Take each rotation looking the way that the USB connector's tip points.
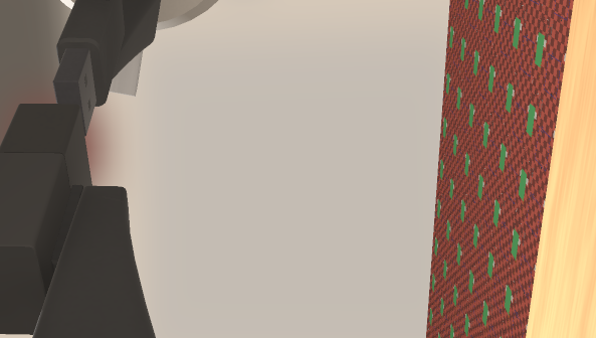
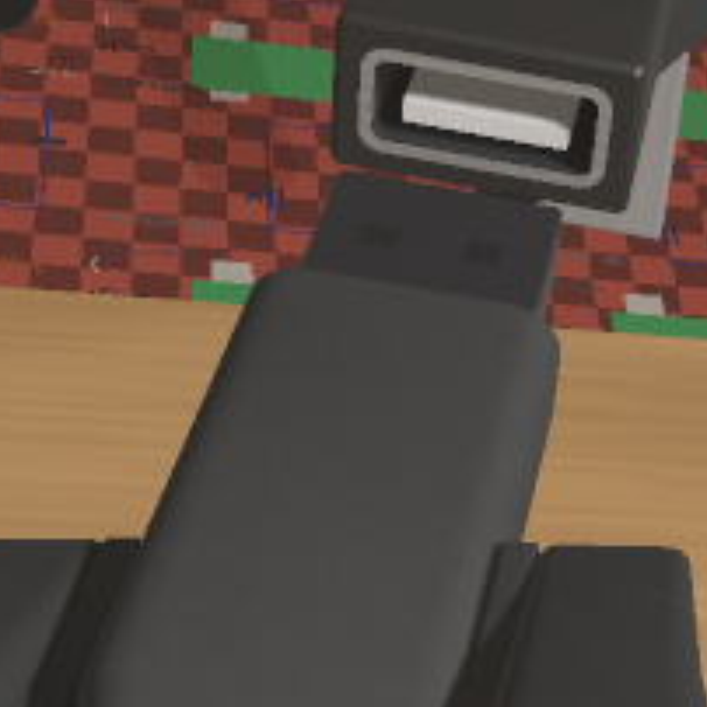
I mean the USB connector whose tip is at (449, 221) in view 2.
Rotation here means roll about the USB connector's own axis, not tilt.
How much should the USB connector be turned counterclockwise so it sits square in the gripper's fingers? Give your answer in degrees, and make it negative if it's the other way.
12
